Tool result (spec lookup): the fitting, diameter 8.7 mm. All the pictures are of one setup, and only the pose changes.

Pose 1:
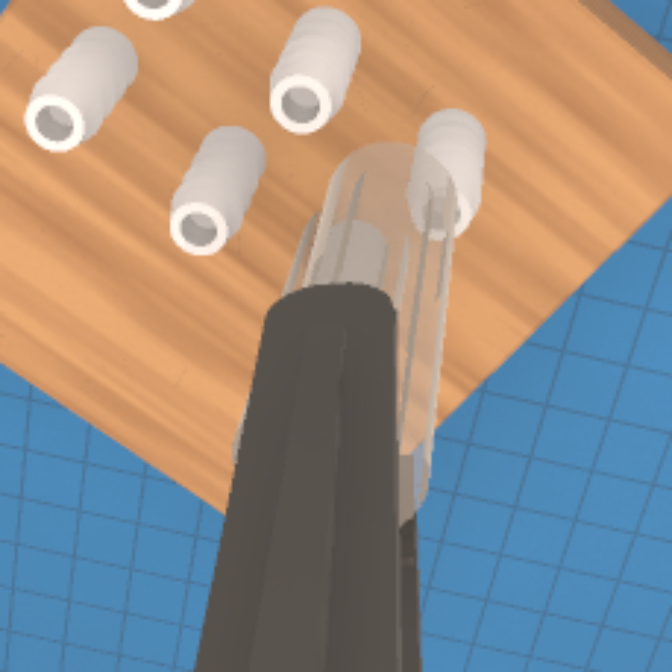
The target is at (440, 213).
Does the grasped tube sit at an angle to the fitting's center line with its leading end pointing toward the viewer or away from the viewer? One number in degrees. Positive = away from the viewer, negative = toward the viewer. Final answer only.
-3

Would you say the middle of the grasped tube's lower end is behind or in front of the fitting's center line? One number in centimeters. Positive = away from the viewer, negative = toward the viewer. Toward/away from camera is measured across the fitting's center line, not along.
-0.2

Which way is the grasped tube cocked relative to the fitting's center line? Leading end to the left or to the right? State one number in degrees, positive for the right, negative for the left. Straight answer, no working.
-1

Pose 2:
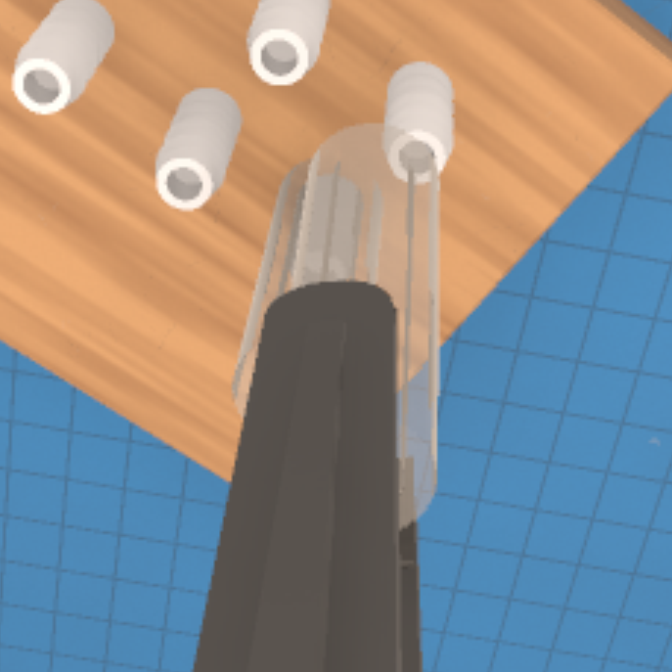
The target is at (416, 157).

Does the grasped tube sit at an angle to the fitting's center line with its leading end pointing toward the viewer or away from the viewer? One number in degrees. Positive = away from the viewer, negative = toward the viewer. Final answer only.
-6

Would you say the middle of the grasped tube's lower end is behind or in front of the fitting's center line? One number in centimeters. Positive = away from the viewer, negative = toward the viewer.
-0.2

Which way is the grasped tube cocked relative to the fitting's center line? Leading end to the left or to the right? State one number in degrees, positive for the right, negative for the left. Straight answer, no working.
-1

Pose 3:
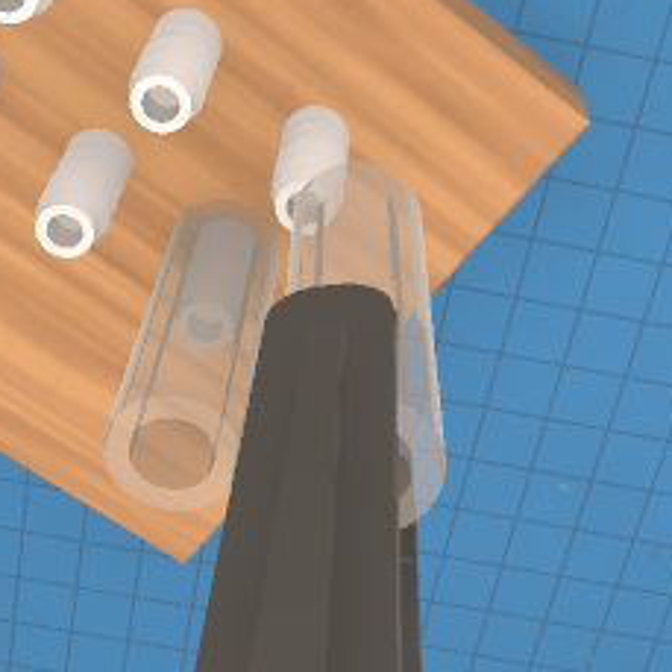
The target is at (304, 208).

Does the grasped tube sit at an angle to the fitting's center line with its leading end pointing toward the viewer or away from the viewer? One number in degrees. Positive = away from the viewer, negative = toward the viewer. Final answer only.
0

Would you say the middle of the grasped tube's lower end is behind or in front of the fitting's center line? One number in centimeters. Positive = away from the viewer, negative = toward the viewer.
-0.1

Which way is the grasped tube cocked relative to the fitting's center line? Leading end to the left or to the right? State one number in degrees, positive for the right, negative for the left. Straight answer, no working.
-2

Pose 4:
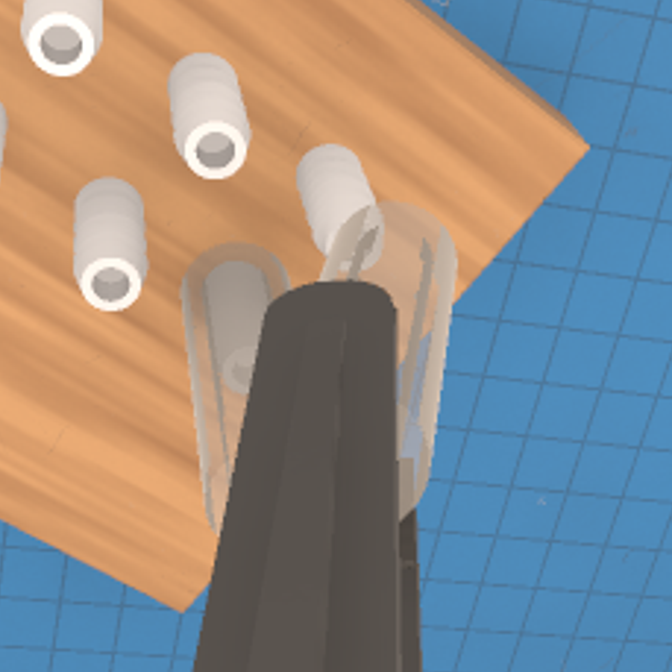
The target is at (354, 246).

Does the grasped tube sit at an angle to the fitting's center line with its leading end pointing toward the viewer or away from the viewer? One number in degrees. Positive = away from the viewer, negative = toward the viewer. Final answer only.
10

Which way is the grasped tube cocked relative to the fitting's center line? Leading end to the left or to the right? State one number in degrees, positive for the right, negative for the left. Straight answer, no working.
12

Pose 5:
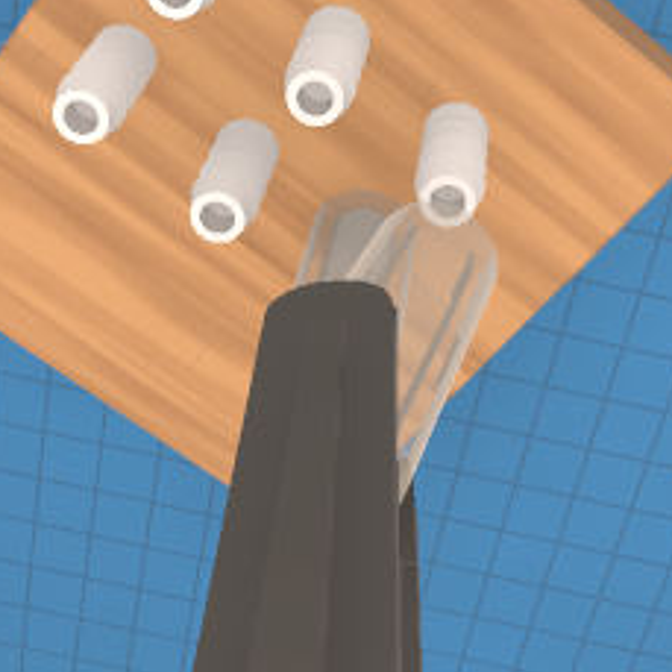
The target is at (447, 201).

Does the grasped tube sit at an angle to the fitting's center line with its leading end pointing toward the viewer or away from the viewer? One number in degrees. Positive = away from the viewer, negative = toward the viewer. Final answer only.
6

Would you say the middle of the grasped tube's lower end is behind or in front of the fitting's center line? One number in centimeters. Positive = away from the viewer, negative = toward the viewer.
0.2

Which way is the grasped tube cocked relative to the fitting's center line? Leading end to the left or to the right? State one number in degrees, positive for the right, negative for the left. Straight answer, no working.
8

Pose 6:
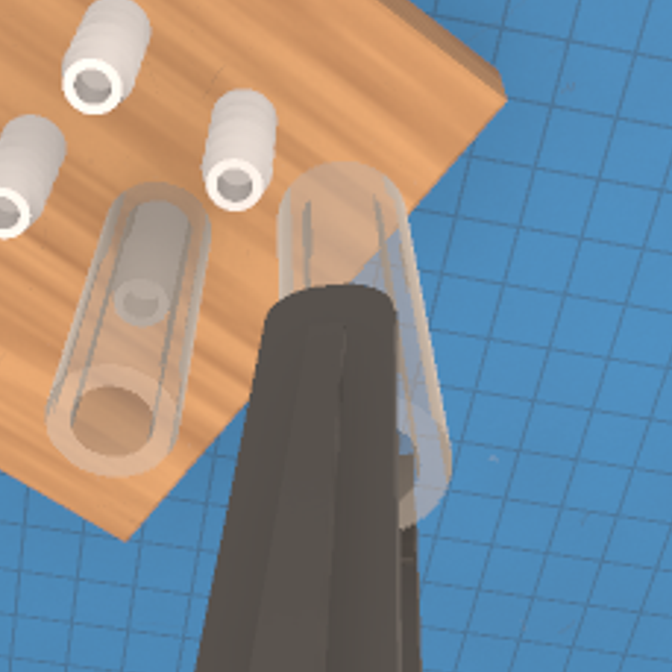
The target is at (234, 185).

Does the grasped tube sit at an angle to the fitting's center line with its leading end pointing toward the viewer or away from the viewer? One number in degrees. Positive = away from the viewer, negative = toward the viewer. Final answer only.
0

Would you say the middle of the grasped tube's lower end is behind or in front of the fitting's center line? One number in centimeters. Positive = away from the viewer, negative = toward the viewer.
-0.2

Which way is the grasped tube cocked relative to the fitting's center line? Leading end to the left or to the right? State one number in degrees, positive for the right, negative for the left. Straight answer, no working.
-2

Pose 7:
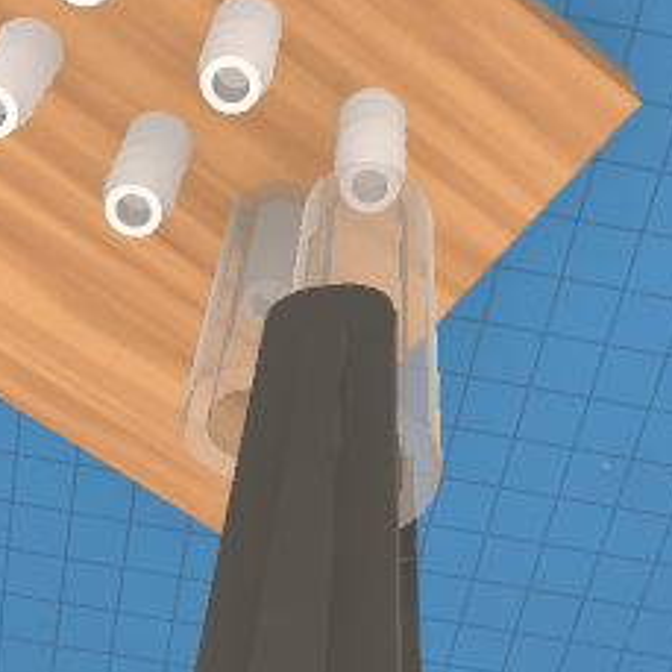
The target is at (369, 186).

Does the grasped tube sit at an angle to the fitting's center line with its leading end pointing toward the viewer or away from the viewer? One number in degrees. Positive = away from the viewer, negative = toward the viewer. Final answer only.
0

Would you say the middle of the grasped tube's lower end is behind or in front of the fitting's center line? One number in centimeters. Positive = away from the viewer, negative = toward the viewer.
0.0

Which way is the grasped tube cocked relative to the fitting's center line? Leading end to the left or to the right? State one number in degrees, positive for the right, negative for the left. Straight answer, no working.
0

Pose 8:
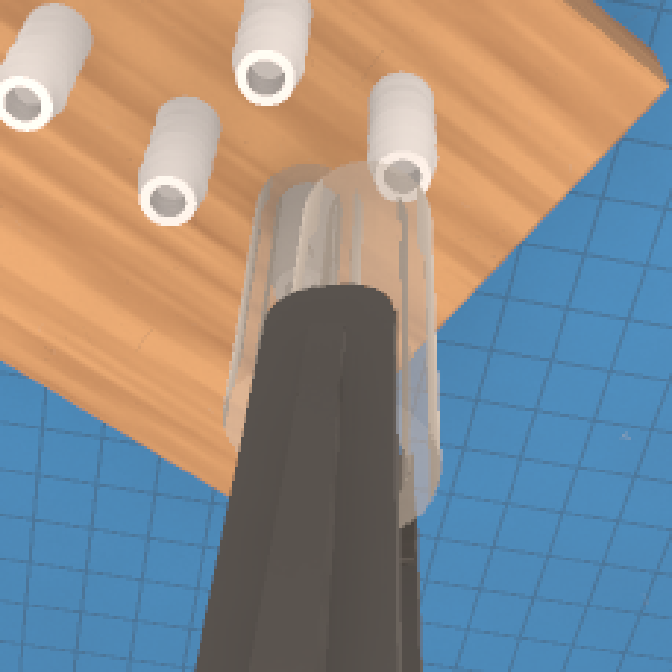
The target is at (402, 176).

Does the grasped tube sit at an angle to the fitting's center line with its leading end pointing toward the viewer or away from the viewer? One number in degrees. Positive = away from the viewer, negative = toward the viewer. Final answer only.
3

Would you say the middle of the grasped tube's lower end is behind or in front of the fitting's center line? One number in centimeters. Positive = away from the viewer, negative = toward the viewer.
0.0

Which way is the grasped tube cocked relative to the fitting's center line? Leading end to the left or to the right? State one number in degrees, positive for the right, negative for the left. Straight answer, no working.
1
